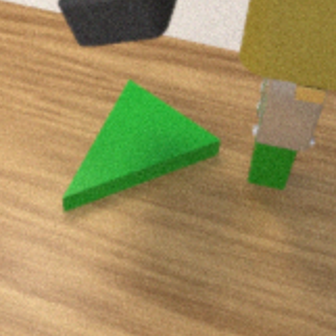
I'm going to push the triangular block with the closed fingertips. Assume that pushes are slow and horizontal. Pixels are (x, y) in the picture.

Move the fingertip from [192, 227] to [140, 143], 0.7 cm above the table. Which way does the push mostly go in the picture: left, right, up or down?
up

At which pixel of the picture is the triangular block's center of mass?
[138, 143]

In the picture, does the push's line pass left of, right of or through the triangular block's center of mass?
Through it

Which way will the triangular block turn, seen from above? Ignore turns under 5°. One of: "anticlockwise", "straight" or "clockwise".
straight
